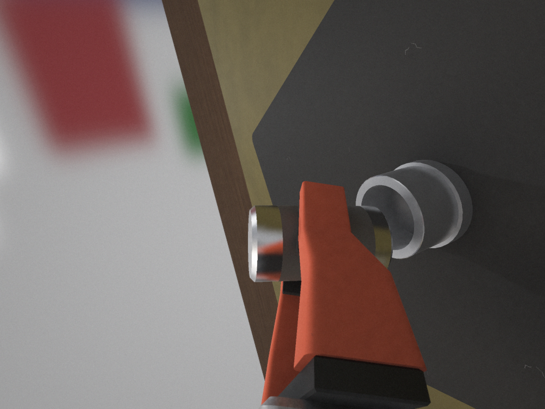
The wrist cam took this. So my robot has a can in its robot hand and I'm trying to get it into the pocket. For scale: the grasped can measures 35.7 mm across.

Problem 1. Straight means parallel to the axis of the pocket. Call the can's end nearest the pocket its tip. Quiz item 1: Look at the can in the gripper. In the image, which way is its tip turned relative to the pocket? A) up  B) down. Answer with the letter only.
B
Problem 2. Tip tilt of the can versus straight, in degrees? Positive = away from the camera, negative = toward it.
-9.1°
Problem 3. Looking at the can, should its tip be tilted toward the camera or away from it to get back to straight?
away
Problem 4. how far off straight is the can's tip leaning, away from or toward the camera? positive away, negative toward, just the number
-9.1°
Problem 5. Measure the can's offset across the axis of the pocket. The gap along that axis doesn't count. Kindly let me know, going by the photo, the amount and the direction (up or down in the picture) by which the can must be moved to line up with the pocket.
Up, 9.5 mm
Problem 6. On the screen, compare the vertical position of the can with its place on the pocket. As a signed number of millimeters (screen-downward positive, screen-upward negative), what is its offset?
+9.5 mm
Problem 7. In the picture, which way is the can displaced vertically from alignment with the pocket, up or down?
Down
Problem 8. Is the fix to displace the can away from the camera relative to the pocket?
Yes
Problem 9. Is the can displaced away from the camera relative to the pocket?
No
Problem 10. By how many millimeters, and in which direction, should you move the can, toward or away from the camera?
4.8 mm away from the camera
